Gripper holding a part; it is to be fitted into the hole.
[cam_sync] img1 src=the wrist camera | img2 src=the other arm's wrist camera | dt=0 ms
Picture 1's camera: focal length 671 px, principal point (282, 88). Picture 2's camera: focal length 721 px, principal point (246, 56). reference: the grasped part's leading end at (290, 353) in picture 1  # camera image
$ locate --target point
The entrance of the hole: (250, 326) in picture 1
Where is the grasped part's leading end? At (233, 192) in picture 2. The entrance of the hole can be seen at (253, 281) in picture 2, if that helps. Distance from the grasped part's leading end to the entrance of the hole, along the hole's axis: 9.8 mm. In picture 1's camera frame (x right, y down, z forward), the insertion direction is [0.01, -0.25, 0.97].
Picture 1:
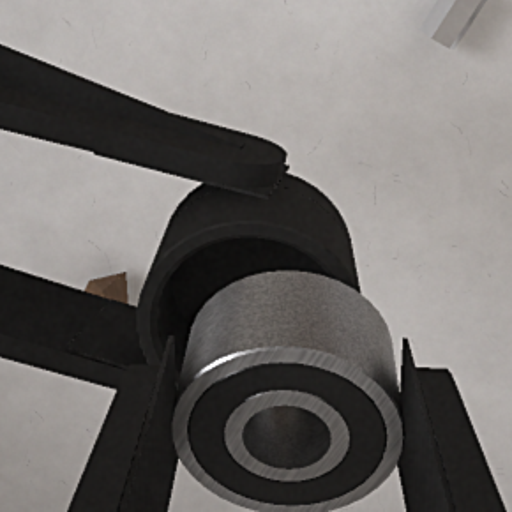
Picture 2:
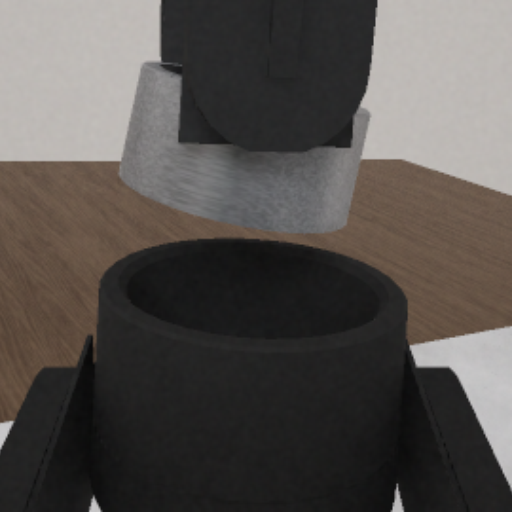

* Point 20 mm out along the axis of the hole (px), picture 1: (242, 412)
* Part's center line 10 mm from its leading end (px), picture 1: (288, 407)
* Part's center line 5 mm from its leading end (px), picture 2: (241, 157)
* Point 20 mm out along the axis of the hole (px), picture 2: (262, 125)
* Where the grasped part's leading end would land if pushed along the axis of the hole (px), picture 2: (229, 264)
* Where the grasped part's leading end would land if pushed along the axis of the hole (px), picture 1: (290, 316)

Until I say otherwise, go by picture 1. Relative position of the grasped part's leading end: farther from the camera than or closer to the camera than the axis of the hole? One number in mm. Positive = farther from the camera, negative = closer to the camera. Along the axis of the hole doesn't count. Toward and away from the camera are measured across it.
-2.3

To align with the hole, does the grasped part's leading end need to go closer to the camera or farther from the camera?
Farther

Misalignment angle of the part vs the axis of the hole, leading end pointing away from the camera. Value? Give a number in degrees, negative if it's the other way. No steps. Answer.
-9

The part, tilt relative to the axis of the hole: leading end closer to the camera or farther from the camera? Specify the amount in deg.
Closer, 9°

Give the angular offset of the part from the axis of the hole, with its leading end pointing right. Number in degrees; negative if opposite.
+1

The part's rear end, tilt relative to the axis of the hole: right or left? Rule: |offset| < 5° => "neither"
neither
